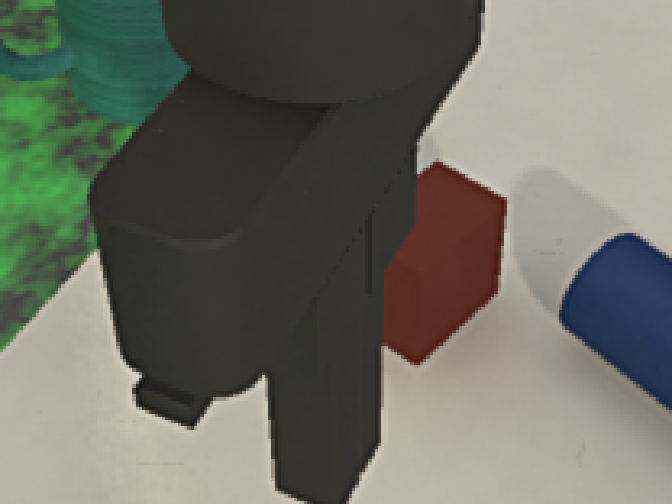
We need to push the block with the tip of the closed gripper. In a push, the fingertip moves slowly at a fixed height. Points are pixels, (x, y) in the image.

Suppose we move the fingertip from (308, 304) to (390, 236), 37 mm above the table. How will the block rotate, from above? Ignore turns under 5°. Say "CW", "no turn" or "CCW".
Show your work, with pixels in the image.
In the image, it goes mostly right.
The center of mass is at (427, 262). Projected to the push's height, it's at (428, 230).
The push's line passes above the center of mass.
Pushing right, above the center of mass, turns it clockwise.
Answer: CW
